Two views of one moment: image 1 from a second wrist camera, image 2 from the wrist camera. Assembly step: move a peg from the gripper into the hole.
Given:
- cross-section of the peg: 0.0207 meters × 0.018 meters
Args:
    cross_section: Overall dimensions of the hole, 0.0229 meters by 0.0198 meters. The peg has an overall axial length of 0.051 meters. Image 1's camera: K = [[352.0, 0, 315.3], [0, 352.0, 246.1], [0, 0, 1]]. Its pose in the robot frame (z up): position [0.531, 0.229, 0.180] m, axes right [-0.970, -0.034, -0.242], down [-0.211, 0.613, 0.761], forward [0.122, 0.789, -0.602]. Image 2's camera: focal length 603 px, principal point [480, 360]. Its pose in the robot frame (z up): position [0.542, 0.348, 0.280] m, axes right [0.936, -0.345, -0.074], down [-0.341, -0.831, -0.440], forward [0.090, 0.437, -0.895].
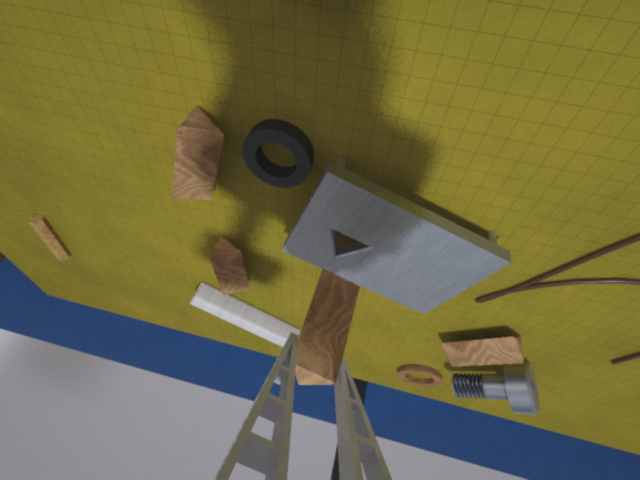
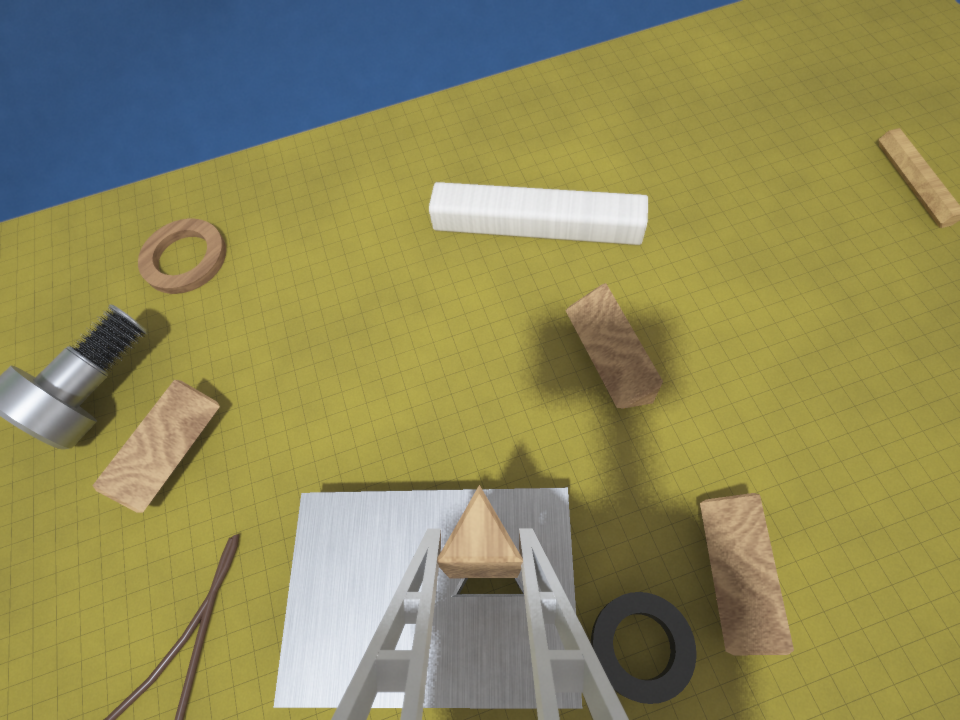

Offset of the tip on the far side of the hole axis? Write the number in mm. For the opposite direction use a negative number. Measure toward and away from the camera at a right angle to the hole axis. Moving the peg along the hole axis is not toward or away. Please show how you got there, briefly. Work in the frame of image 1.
Tip at [336, 281], hole at [345, 245]
Gap along the axis ≈ 22.0 mm
Pushed straight in, it lands at [345, 247]
Its miss has a component of 2.3 px away from the camera
Scale that way ≈ 1.15 px/mm
Offset = 2.3 / 1.15 = 2.0 mm
Answer: 2.0

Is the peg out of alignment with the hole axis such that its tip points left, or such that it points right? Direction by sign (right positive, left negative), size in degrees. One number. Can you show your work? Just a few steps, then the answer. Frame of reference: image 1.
Tip at [336, 281]
50 mm back along its center line: [308, 376]
If it were straight, that would be at [312, 379]
The difference has a component of 4.5 px left
At about 2.43 px/mm, that's 4.5 / 2.43 = 1.9 mm
Its back end leans asin(1.9 / 50) = 2° that way, so its tip points right
Answer: 2

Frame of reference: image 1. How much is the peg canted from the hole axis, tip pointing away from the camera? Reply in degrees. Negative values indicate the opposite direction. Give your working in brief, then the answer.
If it were straight, the peg would be seen about 57° from end-on
It's seen about 54° from end-on
Its back end leans 57 - 54 = 3° toward the camera, so its tip points away from the camera
Answer: 3
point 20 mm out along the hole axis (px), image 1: [338, 275]
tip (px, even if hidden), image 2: [483, 557]
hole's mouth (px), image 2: [489, 573]
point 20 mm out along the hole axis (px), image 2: [485, 565]
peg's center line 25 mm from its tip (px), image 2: [481, 548]
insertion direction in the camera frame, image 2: [0.07, 0.44, 0.90]
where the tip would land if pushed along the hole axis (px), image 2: [487, 567]
